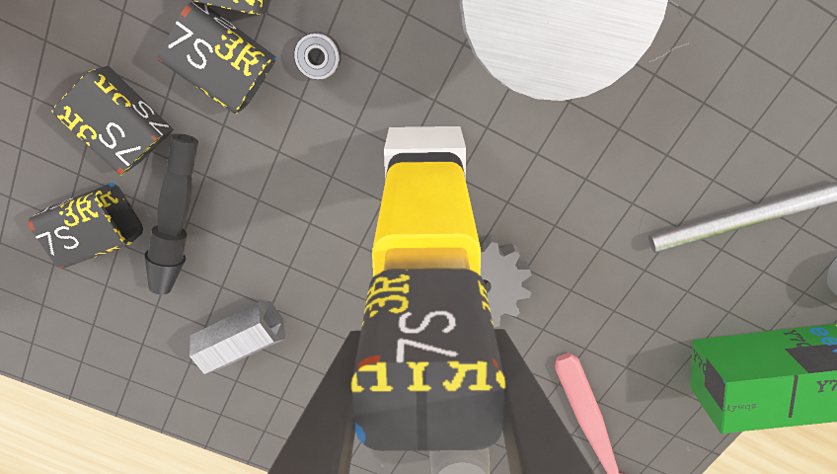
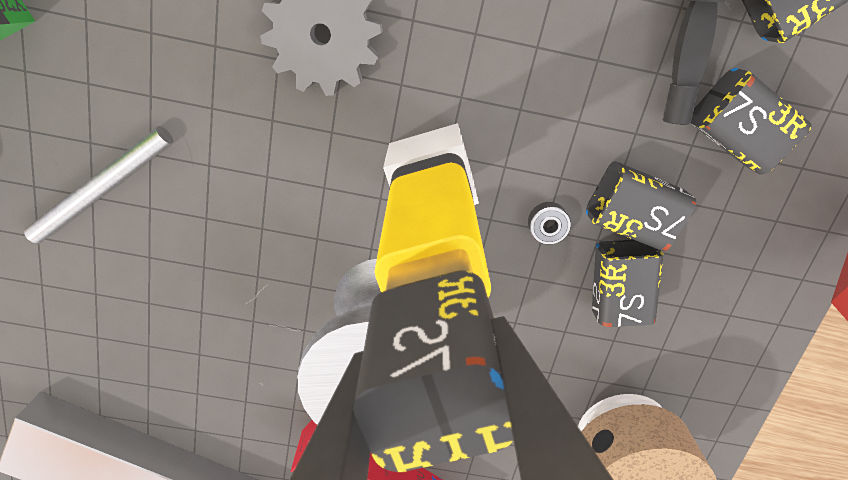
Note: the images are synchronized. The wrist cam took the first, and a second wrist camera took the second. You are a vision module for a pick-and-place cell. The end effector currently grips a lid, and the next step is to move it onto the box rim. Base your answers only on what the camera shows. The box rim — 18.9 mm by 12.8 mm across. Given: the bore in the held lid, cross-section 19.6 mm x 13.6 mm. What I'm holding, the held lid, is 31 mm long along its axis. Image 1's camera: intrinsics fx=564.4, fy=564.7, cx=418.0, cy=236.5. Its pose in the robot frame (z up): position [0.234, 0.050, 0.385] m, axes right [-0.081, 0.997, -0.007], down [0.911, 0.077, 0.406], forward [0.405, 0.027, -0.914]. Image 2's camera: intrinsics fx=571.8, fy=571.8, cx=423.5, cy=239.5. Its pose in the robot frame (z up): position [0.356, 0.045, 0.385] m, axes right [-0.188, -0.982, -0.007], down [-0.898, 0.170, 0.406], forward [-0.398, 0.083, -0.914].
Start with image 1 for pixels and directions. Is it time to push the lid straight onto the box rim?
Yes. It's lined up and straight, so push it straight on.

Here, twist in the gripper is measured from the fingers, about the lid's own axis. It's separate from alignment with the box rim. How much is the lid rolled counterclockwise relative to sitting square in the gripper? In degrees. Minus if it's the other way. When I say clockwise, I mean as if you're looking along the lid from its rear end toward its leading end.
0
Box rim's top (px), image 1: (426, 294)
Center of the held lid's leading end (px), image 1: (427, 306)
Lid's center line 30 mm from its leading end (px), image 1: (428, 404)
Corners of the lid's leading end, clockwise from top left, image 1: (367, 269), (485, 268), (482, 341), (372, 342)
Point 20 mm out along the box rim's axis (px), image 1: (427, 349)
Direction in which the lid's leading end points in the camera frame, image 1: [0.01, -0.41, 0.91]
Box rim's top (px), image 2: (433, 304)
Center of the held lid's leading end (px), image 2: (433, 316)
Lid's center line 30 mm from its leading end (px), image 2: (435, 416)
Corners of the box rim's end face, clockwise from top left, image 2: (382, 290), (468, 267), (483, 318), (400, 339)
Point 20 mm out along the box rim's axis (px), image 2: (434, 360)
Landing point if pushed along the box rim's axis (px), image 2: (433, 304)
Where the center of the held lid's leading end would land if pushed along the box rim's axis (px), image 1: (426, 294)
